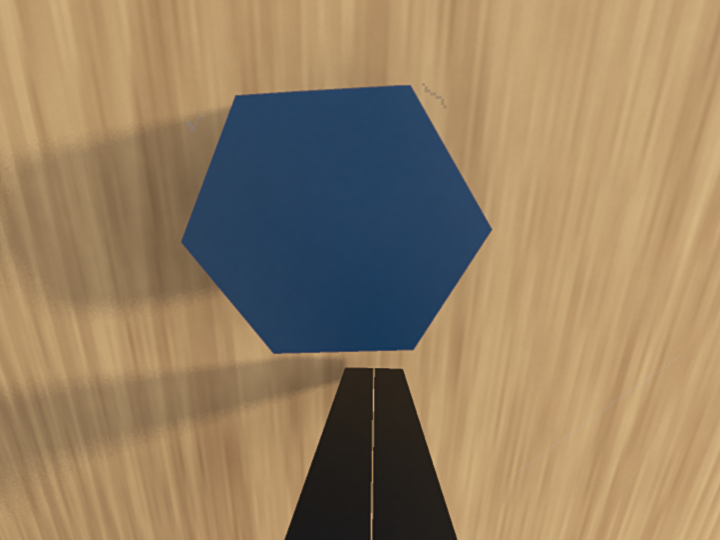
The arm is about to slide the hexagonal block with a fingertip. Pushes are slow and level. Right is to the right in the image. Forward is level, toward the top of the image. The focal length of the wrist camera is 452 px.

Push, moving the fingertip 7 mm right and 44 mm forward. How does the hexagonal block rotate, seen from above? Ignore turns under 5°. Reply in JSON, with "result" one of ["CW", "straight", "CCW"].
{"result": "CCW"}

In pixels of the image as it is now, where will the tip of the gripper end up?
(410, 198)

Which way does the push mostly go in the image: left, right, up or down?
up

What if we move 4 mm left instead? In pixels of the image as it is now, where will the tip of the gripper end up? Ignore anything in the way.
(359, 376)

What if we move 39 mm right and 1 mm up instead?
(536, 383)
